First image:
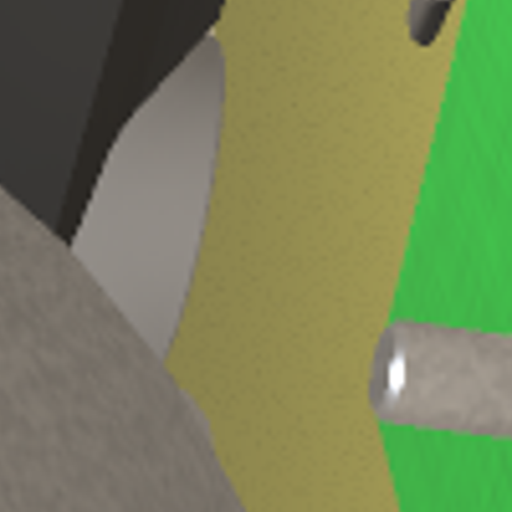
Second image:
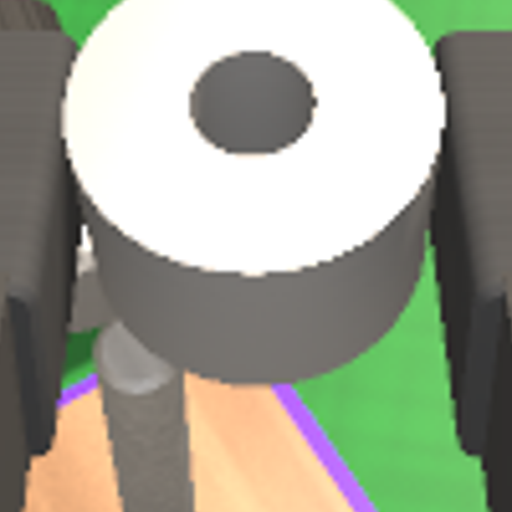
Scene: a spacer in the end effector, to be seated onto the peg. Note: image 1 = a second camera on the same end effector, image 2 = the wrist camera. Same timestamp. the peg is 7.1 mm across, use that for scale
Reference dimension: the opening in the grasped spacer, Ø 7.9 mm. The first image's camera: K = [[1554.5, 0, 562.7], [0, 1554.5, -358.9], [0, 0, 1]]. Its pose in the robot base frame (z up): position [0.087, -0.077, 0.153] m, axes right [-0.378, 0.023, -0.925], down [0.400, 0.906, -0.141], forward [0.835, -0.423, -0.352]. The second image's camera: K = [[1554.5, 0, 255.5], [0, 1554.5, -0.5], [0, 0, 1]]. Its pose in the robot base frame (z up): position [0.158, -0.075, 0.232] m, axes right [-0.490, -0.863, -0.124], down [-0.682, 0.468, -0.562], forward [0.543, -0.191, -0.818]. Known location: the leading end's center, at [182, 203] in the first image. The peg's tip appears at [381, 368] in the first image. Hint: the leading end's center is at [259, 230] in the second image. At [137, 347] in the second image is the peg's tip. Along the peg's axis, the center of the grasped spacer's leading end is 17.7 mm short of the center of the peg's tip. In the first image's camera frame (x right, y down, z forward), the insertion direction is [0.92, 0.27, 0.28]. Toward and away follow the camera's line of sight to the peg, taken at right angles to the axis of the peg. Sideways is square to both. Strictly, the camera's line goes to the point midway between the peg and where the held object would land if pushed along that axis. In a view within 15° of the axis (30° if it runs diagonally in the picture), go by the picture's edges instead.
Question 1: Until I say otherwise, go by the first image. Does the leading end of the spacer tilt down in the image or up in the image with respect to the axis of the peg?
Up
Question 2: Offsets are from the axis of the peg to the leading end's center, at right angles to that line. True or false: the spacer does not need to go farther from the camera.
False
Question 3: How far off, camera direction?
3.9 mm too close to the camera.
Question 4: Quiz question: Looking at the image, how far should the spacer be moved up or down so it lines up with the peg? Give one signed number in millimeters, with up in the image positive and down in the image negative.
-8.9 mm
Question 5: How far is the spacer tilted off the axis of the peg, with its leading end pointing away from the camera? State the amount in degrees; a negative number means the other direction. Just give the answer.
1
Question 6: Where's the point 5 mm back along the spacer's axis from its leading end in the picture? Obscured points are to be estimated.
[111, 194]
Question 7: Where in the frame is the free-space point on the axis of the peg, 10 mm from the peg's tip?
[250, 349]
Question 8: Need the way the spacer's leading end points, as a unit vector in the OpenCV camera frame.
[0.92, 0.24, 0.31]
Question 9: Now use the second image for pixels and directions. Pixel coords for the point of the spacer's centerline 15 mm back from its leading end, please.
[253, 114]
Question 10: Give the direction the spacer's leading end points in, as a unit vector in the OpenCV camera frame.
[0.03, 0.61, 0.80]
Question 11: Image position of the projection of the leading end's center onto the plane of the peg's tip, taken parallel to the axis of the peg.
[259, 345]
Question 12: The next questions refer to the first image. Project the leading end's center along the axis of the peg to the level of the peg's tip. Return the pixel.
[417, 242]
